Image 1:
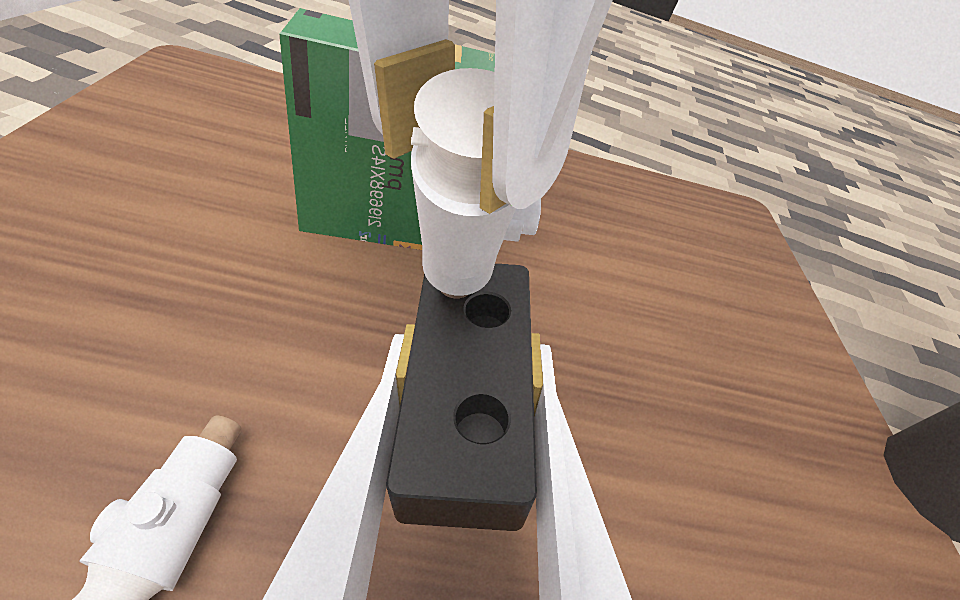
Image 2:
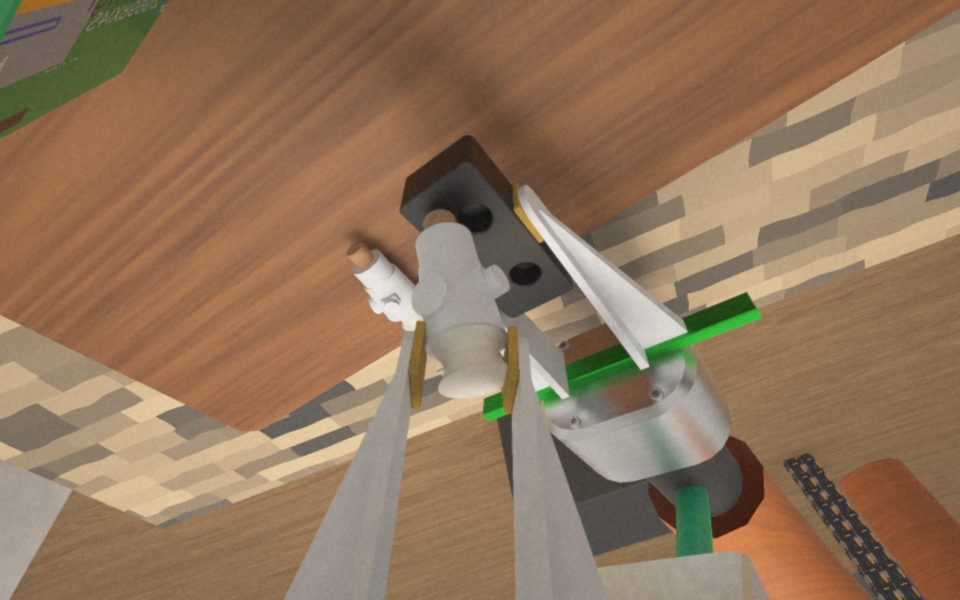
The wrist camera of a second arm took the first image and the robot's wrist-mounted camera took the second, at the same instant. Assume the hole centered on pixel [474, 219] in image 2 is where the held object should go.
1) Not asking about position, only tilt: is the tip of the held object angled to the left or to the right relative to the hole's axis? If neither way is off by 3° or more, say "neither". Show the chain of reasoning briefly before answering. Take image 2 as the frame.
Tip at (438, 220)
50 mm back along its center line: (475, 377)
If it were straight, that would be at (425, 362)
The difference has a component of 50.3 px to the right
At about 4.57 px/mm, that's 50.3 / 4.57 = 11.0 mm
Its tail end leans asin(11.0 / 50) = 13° that way, so its tip points to the left
=> Left
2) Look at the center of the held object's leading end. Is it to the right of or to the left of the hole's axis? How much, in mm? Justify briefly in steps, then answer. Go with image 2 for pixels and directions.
Tip at (438, 220), hole at (474, 219)
Gap along the axis ≈ 1.3 mm
Pushed straight in, it lands at (439, 218)
Its miss has a component of 35.8 px to the left
Scale that way ≈ 3.45 px/mm
Offset = 35.8 / 3.45 = 10.4 mm
=> Left, 10.4 mm
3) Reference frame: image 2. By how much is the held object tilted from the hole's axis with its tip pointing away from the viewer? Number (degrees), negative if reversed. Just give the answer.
-9
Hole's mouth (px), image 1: (487, 309)
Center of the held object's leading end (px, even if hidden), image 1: (455, 282)
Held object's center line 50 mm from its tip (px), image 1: (476, 116)
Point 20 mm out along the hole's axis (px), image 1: (494, 244)
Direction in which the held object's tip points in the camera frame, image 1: [-0.11, 0.44, 0.89]
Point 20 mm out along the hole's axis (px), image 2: (474, 265)
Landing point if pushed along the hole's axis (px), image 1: (455, 285)
